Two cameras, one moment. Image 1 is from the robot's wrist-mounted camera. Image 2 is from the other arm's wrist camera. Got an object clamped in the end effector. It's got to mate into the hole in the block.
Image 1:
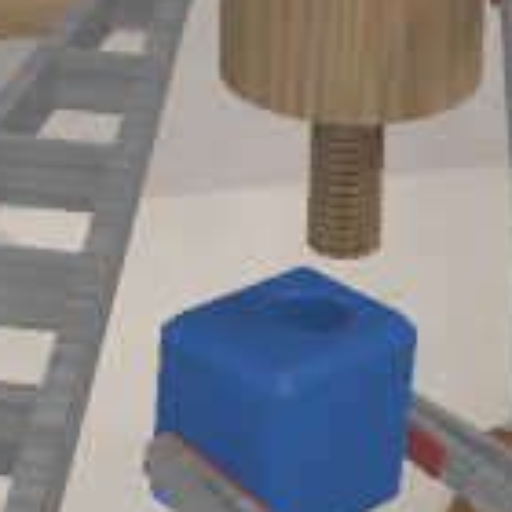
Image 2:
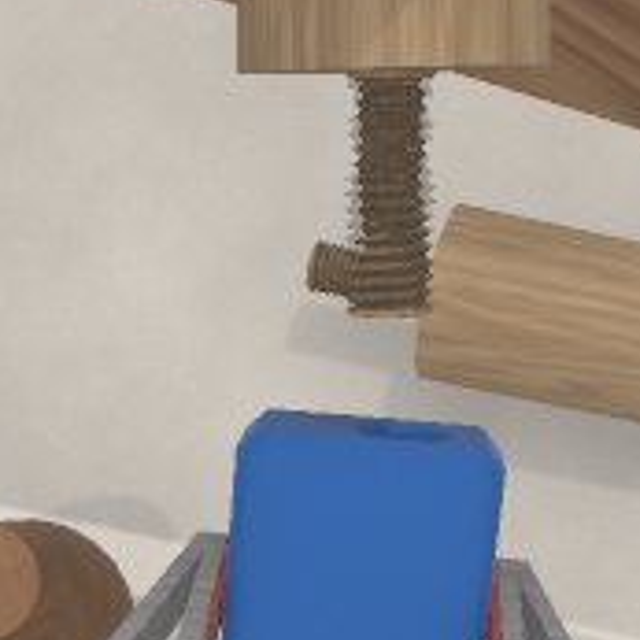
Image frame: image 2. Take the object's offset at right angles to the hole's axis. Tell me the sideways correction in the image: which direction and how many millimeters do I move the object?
Right, 2 mm
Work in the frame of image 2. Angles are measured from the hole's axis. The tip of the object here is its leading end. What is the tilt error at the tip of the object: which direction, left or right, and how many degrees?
Right, 5°
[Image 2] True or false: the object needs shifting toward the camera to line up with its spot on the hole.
False
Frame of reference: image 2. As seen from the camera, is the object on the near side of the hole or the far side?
near
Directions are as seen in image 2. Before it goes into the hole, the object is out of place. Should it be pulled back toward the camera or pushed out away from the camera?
Pushed out
